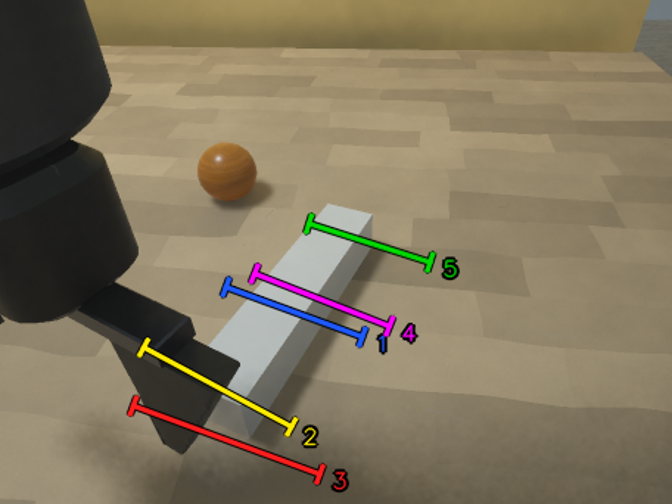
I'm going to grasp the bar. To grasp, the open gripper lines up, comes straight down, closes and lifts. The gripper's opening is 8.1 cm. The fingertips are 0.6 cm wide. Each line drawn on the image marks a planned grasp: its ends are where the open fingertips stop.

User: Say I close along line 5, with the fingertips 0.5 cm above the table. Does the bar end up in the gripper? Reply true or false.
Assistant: true
